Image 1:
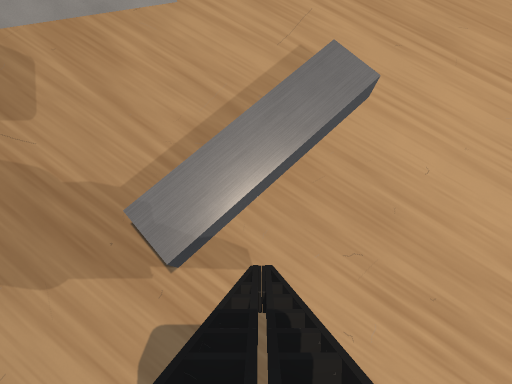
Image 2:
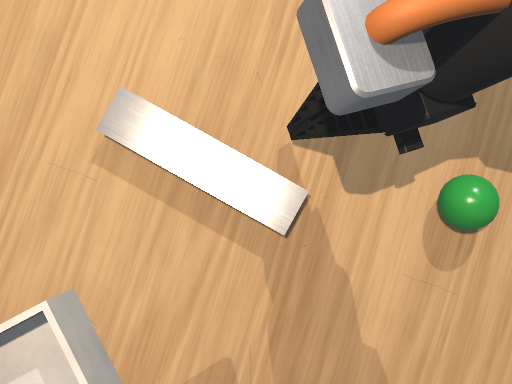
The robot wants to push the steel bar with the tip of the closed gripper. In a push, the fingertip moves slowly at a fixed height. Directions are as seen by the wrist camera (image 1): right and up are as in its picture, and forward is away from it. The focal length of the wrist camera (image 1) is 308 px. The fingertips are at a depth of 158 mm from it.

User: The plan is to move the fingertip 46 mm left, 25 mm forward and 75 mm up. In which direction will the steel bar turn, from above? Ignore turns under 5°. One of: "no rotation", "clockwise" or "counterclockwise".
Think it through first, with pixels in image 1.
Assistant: The push goes from (261, 274) to (183, 136).
In image 1, it goes mostly up.
The center of mass is at (260, 147).
The push's line passes left of the center of mass.
Pushing up, left of the center of mass, turns it clockwise.
Answer: clockwise

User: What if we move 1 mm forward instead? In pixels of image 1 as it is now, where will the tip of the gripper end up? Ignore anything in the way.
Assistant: (261, 273)
